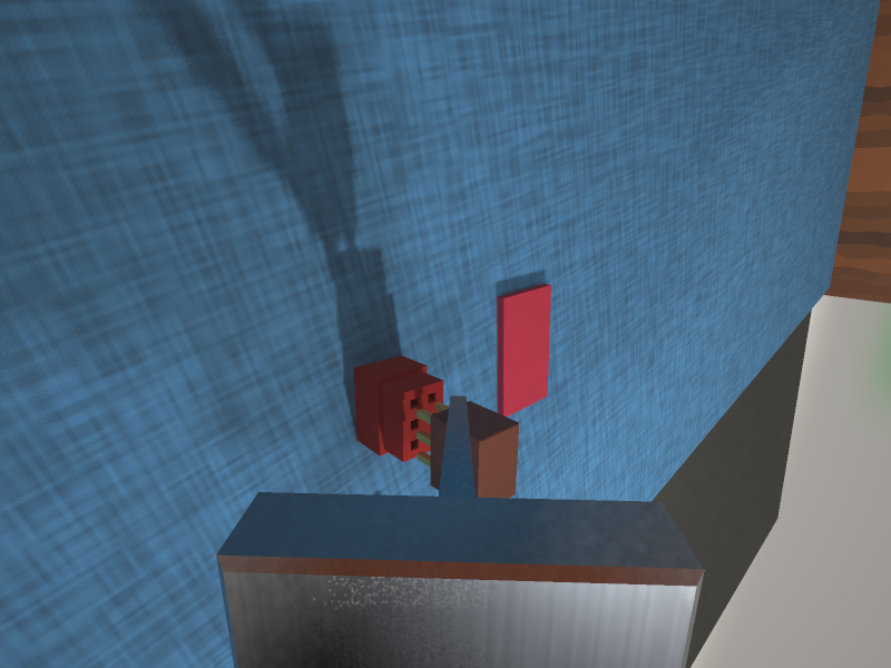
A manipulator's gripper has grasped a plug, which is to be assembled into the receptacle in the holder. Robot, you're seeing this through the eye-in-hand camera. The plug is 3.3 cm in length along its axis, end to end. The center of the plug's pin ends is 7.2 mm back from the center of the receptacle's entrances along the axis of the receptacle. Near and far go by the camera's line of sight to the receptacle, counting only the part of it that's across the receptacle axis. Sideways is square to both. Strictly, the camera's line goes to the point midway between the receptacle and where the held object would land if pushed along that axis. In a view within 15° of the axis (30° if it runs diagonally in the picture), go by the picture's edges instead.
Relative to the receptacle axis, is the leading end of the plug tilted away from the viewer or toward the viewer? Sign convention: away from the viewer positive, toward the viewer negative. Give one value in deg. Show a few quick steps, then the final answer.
Leading end at [428, 430]
30 mm back along its center line: [492, 465]
If it were straight, that would be at [492, 465]
The difference has a component of 0.0 px toward the viewer
At about 1.94 px/mm, that's 0.0 / 1.94 = 0.0 mm
Its tail end leans asin(0.0 / 30) = 0° that way
=> 0
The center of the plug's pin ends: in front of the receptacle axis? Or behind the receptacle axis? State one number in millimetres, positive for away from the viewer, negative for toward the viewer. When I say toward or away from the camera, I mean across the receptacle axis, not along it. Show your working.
Leading end at [428, 430], receptacle at [423, 420]
Gap along the axis ≈ 7.2 mm
Pushed straight in, it lands at [415, 423]
Its miss has a component of 6.0 px toward the viewer
Scale that way ≈ 1.96 px/mm
Offset = 6.0 / 1.96 = 3.1 mm
=> -3.1
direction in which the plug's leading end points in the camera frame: [-0.66, -0.22, 0.72]
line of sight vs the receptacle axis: 46°
